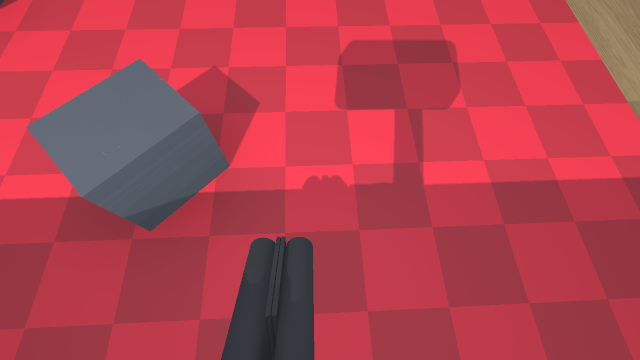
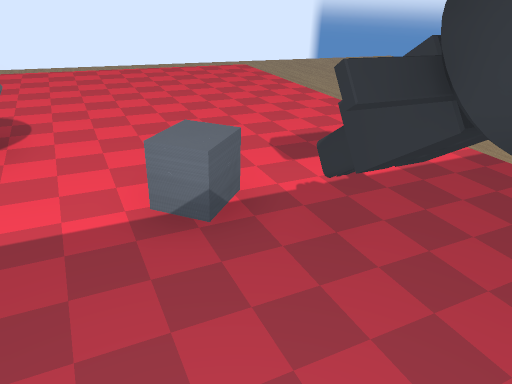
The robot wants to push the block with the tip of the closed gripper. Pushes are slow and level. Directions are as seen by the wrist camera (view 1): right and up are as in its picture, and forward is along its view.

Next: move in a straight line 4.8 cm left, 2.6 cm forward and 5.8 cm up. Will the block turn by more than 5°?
Yes.

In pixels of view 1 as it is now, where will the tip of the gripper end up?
(175, 108)
